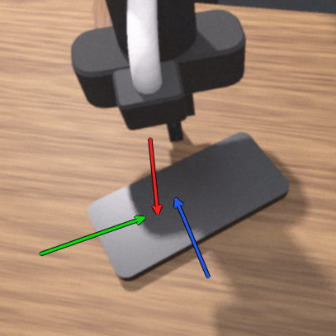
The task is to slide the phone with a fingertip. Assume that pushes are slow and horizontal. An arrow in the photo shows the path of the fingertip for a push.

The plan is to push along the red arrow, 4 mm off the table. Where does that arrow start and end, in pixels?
From (150, 139) to (157, 212)

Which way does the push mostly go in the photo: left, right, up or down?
down

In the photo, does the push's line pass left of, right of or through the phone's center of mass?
Left of it

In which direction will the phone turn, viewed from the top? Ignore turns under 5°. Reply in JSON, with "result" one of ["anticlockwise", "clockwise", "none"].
{"result": "anticlockwise"}
